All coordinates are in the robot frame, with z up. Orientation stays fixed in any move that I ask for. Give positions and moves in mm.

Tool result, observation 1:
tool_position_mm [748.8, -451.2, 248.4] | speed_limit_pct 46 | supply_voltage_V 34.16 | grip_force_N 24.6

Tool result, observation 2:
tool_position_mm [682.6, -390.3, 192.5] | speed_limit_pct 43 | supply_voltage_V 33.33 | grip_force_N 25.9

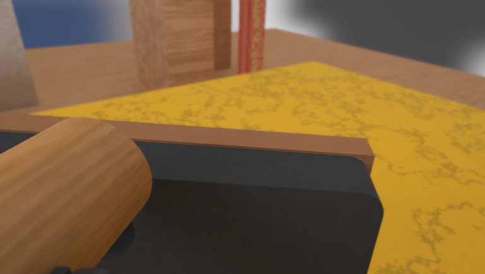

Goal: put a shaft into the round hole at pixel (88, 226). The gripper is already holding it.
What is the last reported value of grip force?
25.9 N
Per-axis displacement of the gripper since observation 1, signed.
[-66.2, 60.9, -55.9]
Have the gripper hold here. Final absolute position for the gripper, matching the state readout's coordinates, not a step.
[682.6, -390.3, 192.5]
